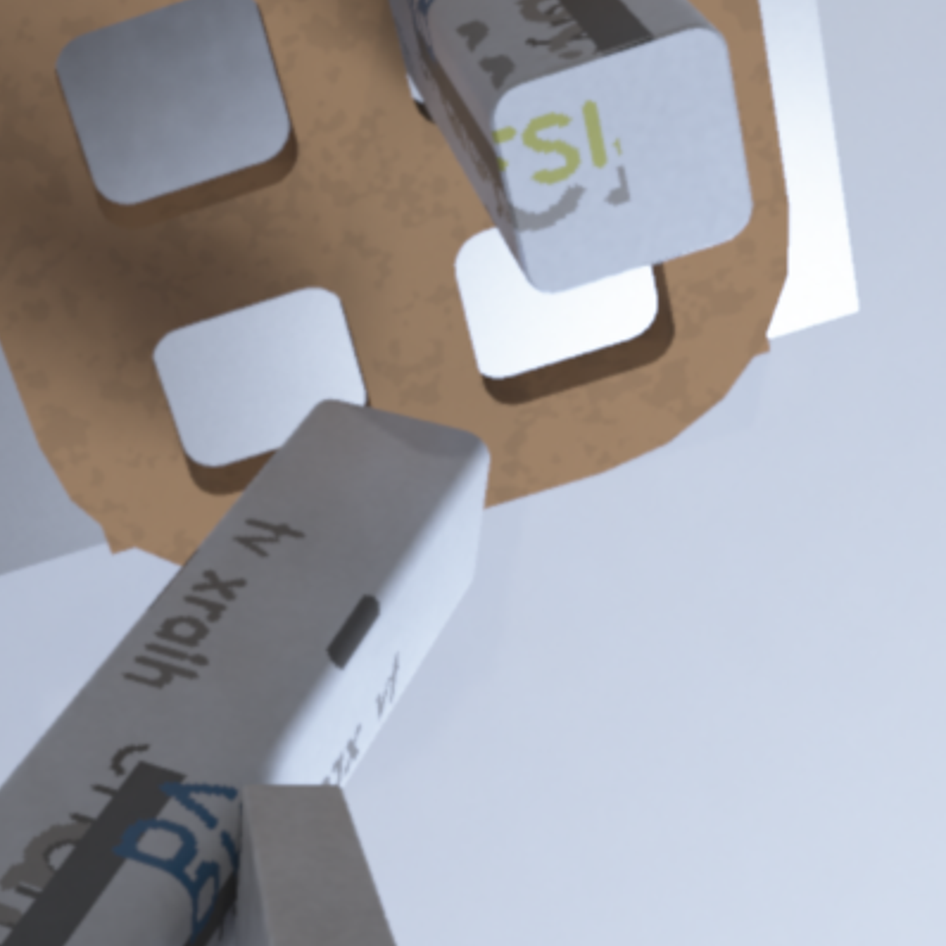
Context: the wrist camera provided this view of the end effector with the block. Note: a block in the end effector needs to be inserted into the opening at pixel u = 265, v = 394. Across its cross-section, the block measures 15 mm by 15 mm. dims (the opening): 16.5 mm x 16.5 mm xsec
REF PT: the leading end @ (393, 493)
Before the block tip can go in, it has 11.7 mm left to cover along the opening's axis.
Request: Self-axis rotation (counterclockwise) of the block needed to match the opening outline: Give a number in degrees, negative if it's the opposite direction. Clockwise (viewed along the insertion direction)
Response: 19

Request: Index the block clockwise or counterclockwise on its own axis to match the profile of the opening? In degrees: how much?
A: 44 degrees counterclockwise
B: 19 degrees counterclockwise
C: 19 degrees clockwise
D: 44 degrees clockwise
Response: B

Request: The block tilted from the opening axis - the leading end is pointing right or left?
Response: Right

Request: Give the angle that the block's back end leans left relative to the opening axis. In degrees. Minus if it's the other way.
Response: 29

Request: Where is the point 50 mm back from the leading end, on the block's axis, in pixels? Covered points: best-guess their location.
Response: (126, 865)

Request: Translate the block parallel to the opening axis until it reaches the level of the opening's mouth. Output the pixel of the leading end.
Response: (368, 427)

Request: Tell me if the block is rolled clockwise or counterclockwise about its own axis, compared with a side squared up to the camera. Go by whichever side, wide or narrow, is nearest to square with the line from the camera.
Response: Counterclockwise

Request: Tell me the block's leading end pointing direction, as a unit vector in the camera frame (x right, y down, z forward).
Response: [0.45, -0.52, 0.73]

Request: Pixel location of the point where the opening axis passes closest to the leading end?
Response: (285, 460)

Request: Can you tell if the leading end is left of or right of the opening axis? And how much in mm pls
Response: Right, 7 mm

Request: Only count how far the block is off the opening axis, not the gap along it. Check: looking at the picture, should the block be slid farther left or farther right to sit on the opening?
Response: Farther left

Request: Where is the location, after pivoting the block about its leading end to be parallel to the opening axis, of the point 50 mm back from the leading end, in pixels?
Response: (540, 890)

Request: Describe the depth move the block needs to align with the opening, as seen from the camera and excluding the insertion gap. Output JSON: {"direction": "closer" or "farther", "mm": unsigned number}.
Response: {"direction": "closer", "mm": 6}

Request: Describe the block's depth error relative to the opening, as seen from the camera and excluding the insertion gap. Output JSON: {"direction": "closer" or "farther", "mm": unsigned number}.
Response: {"direction": "farther", "mm": 6}
